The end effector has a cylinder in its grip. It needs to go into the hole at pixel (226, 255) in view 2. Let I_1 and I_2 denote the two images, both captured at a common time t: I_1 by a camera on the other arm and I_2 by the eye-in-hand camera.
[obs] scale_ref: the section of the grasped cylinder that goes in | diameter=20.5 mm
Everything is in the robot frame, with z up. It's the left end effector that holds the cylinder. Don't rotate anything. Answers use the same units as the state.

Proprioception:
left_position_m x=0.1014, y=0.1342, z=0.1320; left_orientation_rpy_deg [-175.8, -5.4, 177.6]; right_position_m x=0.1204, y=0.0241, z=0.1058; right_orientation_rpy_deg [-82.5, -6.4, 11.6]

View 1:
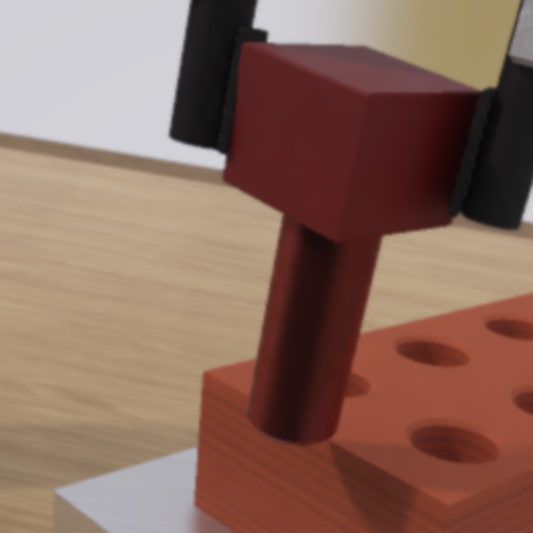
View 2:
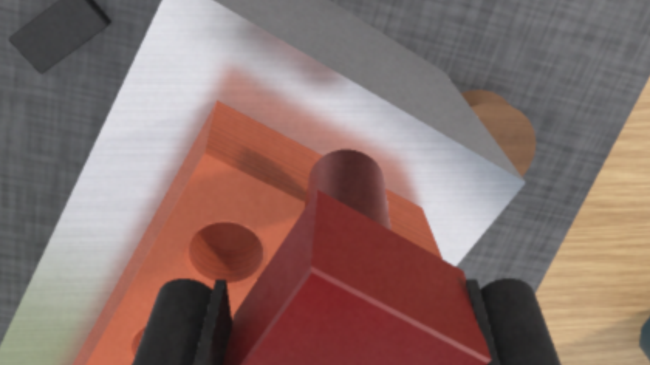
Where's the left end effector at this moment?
x=0.1014, y=0.1342, z=0.1320
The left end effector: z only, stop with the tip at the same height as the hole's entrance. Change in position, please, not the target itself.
x=0.0000, y=0.0000, z=-0.0075
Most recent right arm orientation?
[-82.5, -6.4, 11.6]
